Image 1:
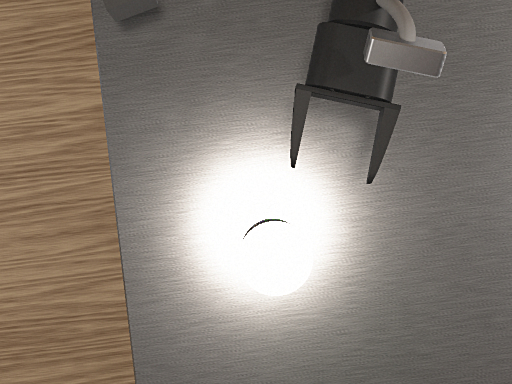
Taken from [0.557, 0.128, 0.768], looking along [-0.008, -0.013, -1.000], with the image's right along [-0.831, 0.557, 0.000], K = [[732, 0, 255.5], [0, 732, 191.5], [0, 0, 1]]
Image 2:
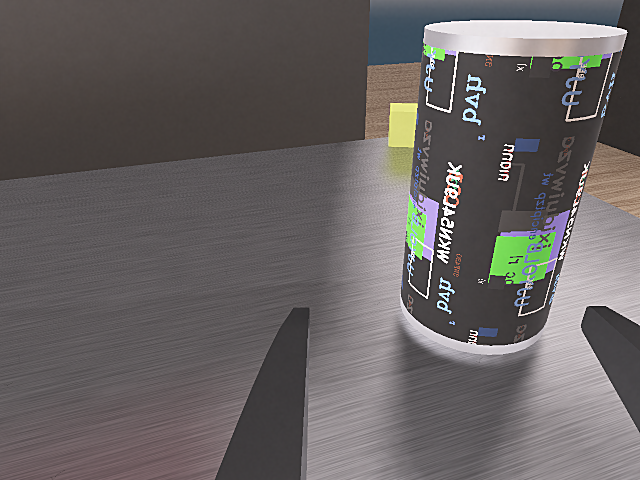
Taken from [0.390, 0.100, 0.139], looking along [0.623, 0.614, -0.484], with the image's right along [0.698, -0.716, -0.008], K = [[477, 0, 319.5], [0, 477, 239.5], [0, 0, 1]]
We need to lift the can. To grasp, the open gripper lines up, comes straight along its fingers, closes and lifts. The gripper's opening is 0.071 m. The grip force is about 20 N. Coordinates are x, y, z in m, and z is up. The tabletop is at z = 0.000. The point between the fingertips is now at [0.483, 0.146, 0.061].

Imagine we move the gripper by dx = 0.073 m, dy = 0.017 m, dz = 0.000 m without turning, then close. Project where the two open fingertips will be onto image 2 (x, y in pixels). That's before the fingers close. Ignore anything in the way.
[416, 210] and [605, 209]

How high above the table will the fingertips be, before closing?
0.061 m

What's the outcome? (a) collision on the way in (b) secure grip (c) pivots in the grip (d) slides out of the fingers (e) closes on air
d
